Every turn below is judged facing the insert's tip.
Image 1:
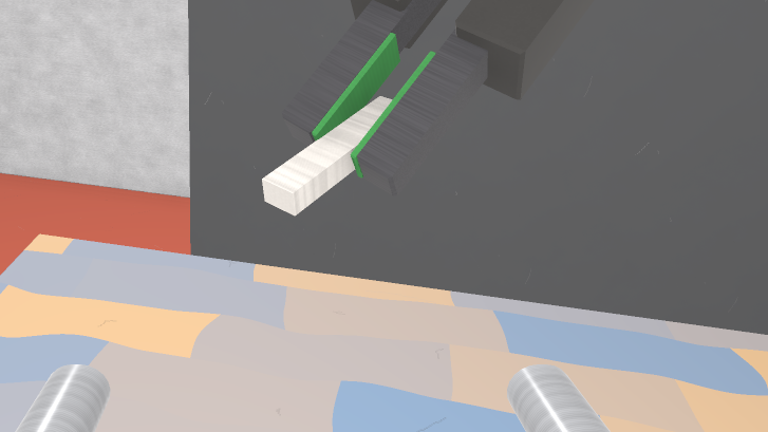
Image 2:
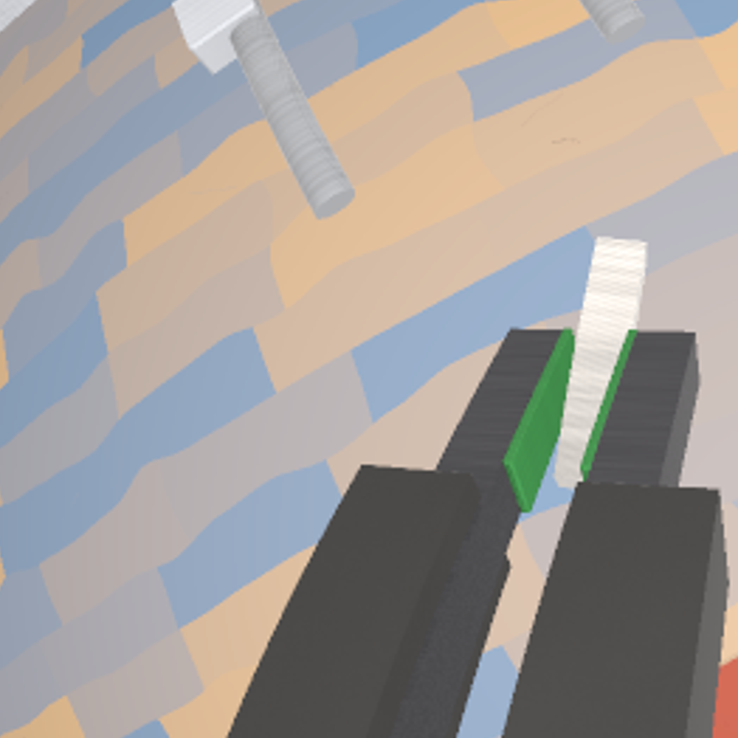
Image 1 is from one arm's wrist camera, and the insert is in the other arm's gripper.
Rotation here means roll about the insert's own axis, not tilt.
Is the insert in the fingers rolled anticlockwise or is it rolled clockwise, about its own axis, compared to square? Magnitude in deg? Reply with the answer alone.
10° anticlockwise

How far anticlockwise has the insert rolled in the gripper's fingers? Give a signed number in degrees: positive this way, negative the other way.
10

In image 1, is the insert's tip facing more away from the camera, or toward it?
toward
